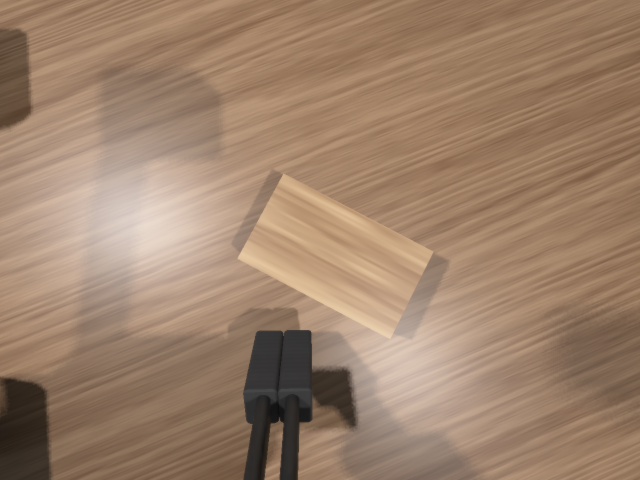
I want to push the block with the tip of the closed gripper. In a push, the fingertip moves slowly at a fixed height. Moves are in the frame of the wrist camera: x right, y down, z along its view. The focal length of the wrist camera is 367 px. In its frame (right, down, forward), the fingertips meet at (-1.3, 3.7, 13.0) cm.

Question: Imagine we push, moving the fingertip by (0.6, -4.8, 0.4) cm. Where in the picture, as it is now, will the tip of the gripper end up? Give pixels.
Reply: (301, 208)

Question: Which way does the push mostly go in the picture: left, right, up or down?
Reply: up

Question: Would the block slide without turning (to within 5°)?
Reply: No.

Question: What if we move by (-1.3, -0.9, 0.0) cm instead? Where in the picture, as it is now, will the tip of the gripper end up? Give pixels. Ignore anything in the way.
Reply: (248, 319)
